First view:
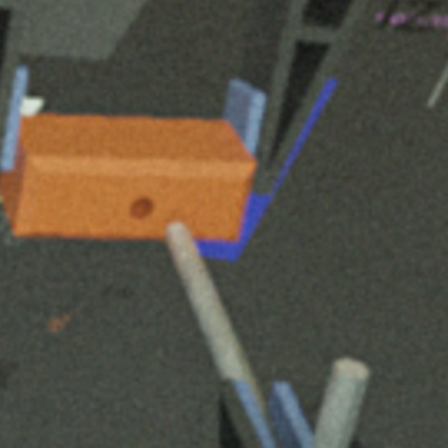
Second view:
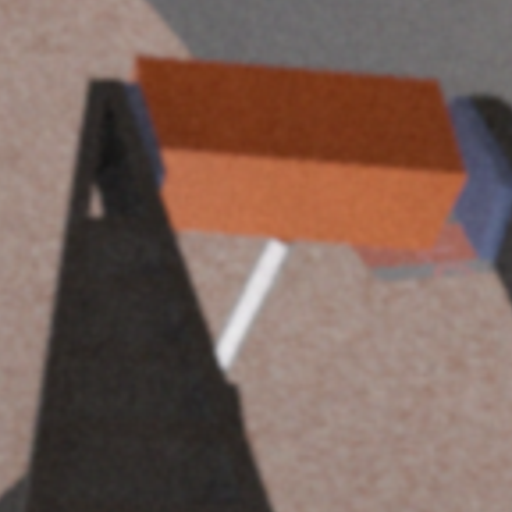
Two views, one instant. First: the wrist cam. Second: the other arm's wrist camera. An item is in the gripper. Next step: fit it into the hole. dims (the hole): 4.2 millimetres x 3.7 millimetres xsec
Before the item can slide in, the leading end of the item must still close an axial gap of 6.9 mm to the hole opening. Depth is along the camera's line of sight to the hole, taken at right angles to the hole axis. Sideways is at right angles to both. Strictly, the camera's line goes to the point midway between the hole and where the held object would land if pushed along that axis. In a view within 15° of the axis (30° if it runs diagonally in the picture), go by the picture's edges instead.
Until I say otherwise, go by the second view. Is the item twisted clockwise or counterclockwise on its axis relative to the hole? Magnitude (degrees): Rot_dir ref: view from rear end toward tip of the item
Unclear from this view: somewhere between 32° clockwise and 5° counterclockwise. A closer look or another angle would help.

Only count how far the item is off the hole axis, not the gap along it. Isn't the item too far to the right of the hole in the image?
Yes

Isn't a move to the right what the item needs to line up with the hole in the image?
No

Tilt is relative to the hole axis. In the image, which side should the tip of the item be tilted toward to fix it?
Left

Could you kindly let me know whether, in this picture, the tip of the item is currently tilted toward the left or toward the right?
The tip is tilted toward the right.
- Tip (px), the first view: [176, 231]
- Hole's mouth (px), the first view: [142, 208]
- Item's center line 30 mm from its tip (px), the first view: [225, 349]
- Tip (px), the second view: [284, 234]
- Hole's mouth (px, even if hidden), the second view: [269, 196]
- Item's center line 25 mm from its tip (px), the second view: [228, 345]
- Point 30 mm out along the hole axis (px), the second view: [217, 337]
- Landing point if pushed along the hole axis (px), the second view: [297, 199]
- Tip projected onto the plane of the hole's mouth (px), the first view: [163, 208]

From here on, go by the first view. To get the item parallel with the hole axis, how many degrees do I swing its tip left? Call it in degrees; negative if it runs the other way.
3

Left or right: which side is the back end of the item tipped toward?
Left
